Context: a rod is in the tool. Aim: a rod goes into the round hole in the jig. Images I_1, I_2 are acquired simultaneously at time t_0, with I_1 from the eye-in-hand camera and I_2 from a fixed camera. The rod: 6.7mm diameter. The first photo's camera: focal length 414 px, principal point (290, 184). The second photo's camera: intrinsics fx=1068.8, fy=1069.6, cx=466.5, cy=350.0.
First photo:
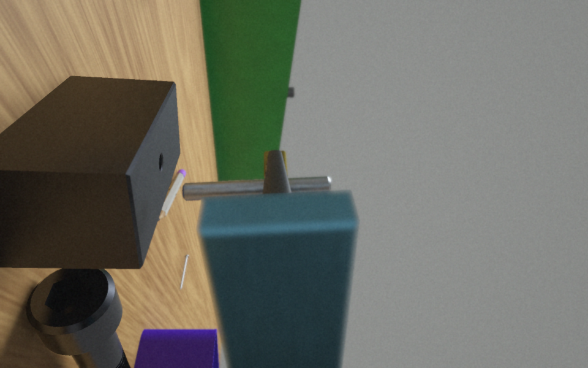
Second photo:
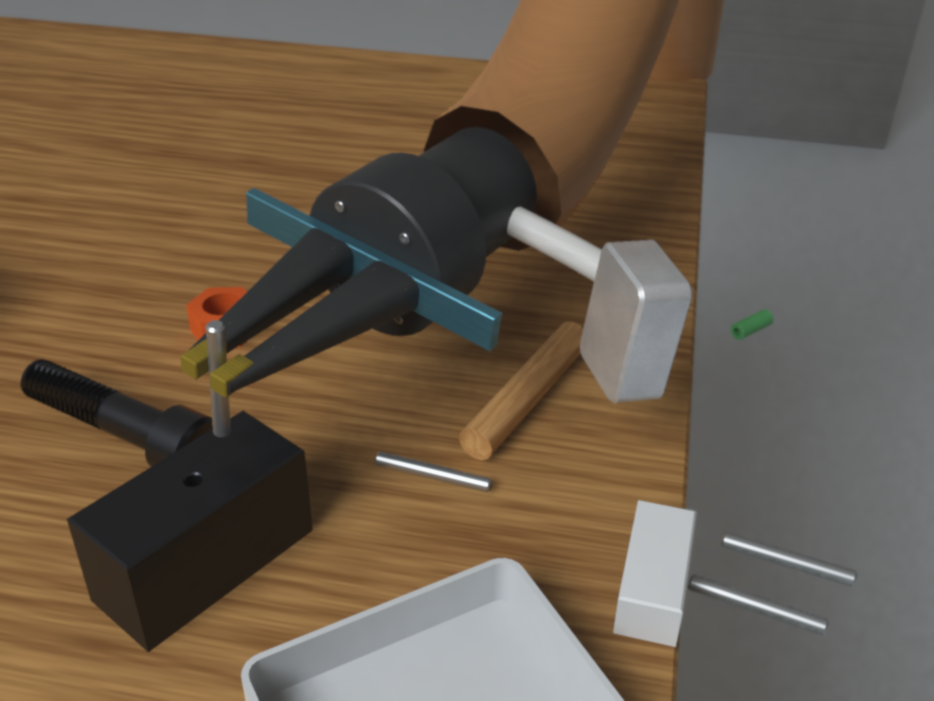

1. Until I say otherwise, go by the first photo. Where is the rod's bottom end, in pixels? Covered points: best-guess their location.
(183, 192)
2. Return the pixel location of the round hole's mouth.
(161, 162)
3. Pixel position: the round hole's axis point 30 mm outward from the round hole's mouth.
(237, 165)
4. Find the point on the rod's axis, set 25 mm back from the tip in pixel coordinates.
(251, 188)
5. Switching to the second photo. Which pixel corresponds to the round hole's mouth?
(193, 479)
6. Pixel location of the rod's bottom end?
(222, 432)
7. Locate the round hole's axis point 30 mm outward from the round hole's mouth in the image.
(181, 420)
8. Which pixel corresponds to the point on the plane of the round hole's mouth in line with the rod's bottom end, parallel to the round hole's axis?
(225, 454)
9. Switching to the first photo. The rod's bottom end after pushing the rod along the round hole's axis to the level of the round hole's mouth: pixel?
(152, 191)
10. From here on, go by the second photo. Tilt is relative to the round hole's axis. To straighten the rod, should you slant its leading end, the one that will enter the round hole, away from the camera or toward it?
toward
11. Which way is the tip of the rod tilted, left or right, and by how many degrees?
Left, 4 degrees
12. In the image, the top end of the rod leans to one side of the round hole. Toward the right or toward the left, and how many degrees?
Toward the right, 4°
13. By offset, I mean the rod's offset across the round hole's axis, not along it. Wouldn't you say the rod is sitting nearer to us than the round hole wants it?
No
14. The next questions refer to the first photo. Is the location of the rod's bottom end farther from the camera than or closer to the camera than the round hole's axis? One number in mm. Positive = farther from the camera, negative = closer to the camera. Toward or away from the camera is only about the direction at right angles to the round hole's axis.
-13.8
